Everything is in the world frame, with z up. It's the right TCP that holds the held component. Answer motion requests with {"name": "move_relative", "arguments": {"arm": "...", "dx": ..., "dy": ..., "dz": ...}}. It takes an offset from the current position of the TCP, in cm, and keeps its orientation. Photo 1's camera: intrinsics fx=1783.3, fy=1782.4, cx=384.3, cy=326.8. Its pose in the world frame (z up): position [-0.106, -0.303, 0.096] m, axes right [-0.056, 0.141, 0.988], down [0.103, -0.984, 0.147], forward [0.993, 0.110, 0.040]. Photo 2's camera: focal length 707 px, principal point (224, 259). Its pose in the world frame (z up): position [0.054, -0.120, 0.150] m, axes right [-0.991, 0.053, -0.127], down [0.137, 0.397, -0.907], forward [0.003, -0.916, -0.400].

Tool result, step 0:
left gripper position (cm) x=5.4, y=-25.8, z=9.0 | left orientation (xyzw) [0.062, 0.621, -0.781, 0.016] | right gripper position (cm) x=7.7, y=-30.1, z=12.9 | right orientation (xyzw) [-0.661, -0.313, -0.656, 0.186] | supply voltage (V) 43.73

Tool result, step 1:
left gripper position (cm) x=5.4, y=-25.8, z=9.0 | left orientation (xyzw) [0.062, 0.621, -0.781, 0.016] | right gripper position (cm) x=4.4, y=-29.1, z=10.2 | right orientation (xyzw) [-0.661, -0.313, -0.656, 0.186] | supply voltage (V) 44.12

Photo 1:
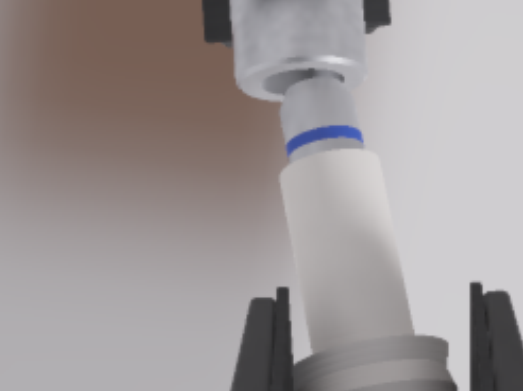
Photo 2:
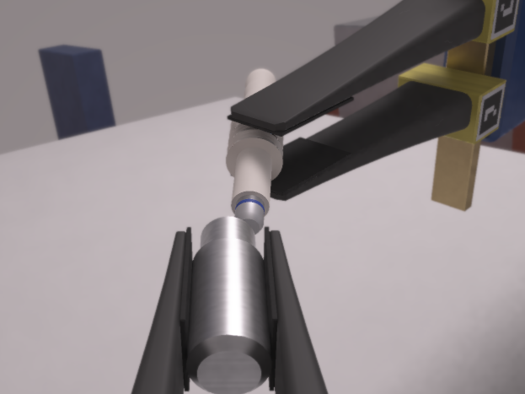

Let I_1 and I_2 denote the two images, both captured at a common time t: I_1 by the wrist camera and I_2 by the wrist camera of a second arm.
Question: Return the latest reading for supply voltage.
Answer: 44.12 V

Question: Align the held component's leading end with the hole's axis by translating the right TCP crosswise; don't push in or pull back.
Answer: {"name": "move_relative", "arguments": {"arm": "right", "dx": 0.5, "dy": -0.1, "dz": -0.1}}

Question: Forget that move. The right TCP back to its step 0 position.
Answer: {"name": "move_relative", "arguments": {"arm": "right", "dx": 3.3, "dy": -1.0, "dz": 2.7}}

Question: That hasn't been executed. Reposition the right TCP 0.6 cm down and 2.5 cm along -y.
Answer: {"name": "move_relative", "arguments": {"arm": "right", "dx": 0.0, "dy": -2.5, "dz": -0.6}}
